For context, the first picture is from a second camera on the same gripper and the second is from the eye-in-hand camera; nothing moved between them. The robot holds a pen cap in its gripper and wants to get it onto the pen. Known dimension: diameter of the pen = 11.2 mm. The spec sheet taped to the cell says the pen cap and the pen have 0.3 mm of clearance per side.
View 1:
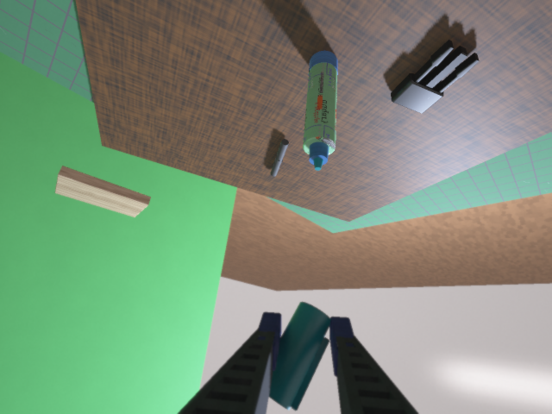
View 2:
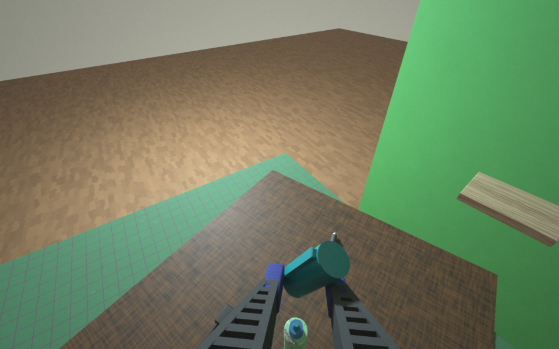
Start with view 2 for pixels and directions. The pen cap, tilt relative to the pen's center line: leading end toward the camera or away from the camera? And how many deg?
away, 7 degrees
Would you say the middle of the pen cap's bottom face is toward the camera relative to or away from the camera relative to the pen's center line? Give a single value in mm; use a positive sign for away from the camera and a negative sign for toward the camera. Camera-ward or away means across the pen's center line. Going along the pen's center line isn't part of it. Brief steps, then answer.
View 2: leading end at (295, 281), pen at (296, 324)
View 1: leading end at (315, 311), pen at (317, 168)
Let g be the gap along the axis, d the offset away from view 2's camera, and s the offset to the right in view 2
s ≈ -2.1 mm
In view 2 it looks 18.1 mm out along the axis: 0.3 g + 0.95 d + 0.02 s = 18.1
In view 1 it looks 59.6 mm out along the axis: 0.84 g + 0.54 d - 0.02 s = 59.6
Solving: g = 73.6 mm, d = -4.1 mm
Final answer: -4.1
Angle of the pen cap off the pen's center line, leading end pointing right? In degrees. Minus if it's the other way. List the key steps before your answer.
Leading end at (295, 281)
30 mm back along its center line: (327, 262)
If it were straight, that would be at (297, 248)
The difference has a component of 30.5 px right
At about 2.4 px/mm, that's 30.5 / 2.4 = 12.7 mm
Its tail end leans asin(12.7 / 30) = 25° that way, so its leading end points left
Final answer: -25
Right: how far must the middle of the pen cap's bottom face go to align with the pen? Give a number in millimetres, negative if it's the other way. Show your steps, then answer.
Leading end at (295, 281), pen at (296, 324)
Gap along the axis ≈ 73.3 mm
Pushed straight on, it lands at (293, 329)
Its miss has a component of 3.0 px left
Scale that way ≈ 1.41 px/mm
Offset = 3.0 / 1.41 = 2.1 mm
Final answer: 2.1
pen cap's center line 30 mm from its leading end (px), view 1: (278, 383)
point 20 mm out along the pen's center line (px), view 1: (316, 201)
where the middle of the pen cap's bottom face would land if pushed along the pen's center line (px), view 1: (322, 165)
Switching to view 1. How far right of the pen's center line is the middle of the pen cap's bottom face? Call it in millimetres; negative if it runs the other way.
2.3
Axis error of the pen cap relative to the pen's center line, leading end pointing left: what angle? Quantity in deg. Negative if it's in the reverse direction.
-25
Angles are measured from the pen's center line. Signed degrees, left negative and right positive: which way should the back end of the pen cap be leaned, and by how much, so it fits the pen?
+25°
